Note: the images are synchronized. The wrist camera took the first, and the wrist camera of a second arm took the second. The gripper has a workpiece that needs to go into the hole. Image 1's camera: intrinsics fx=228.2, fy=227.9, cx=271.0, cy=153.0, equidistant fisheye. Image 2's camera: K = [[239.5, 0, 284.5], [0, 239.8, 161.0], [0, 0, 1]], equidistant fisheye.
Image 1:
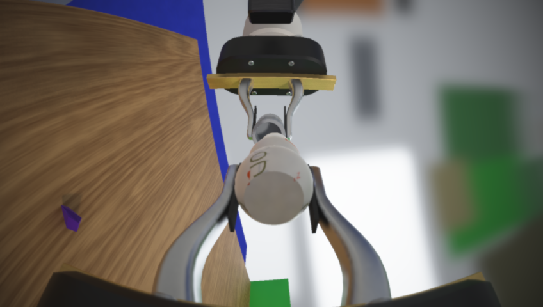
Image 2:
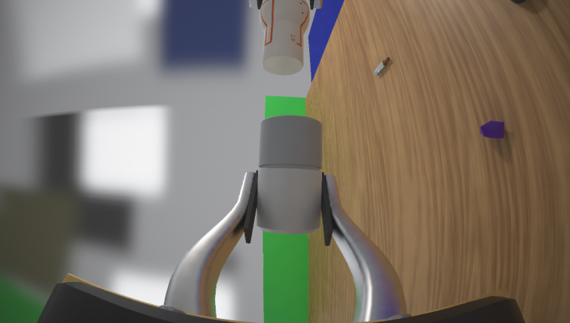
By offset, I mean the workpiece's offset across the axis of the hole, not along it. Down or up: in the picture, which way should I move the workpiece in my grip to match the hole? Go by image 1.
up

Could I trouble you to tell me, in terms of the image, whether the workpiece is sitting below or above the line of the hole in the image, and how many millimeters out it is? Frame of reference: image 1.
Below, 2 mm

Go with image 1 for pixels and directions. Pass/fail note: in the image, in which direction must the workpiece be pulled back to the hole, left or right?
Left

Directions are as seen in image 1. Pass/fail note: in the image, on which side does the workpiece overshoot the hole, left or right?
Right
